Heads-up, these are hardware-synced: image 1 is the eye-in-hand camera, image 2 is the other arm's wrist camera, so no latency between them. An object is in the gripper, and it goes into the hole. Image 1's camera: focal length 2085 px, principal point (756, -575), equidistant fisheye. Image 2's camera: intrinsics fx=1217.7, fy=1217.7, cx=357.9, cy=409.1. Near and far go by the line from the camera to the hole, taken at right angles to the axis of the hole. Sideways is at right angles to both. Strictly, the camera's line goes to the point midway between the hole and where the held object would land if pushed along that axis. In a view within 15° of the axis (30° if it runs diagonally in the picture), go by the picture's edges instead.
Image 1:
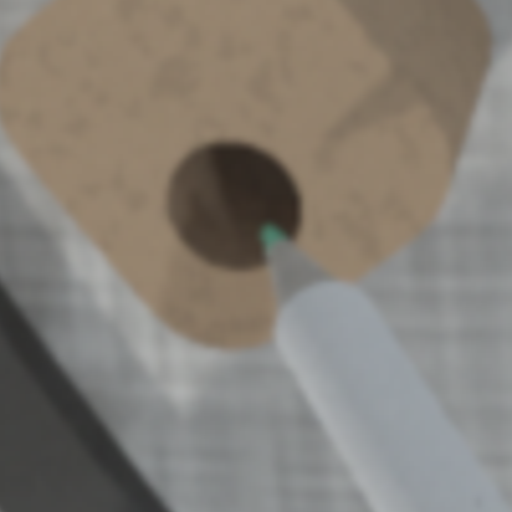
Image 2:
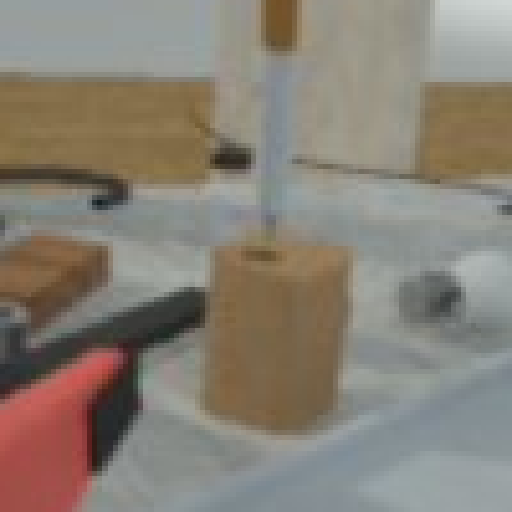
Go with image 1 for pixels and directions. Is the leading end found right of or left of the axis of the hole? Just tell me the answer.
right
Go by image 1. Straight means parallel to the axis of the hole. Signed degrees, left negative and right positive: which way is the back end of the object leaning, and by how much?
+32°
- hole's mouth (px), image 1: (234, 206)
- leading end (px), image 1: (268, 229)
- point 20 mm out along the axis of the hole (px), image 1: (185, 281)
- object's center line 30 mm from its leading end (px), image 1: (394, 436)
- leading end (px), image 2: (269, 240)
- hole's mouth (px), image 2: (262, 255)
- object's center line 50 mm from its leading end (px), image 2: (276, 99)
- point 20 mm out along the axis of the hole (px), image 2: (268, 183)
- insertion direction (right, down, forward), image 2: [-0.12, 0.90, 0.41]
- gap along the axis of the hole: 6 mm
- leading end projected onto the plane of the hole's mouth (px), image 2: (268, 260)
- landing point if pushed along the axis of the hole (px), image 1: (279, 210)
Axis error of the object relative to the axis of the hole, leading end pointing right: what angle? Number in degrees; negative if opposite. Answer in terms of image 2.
2
